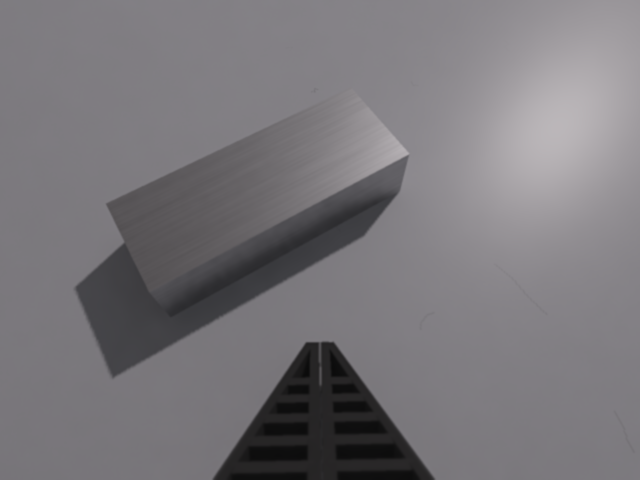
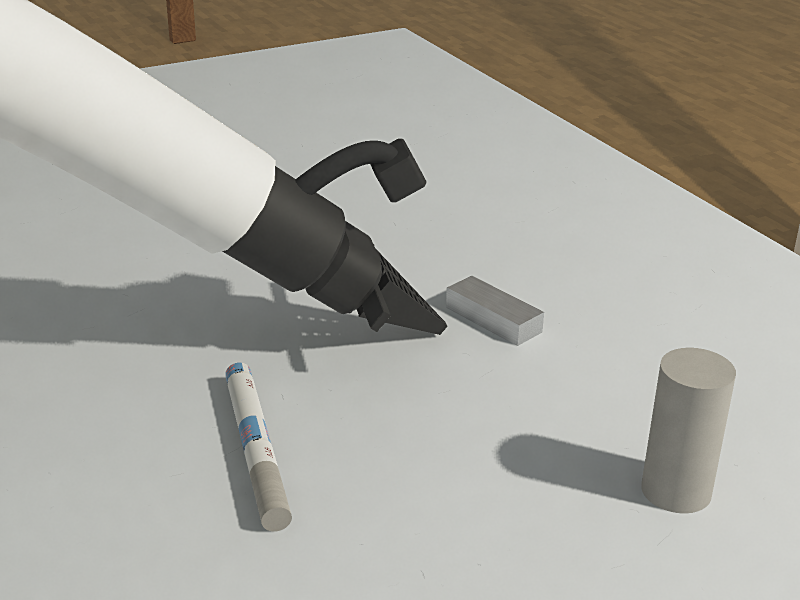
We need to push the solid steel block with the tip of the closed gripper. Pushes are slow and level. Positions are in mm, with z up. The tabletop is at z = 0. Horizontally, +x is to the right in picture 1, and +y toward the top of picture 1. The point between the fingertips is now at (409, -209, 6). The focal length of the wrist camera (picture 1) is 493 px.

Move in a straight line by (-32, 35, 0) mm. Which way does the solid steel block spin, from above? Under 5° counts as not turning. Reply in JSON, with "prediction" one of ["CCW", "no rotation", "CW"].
{"prediction": "CW"}
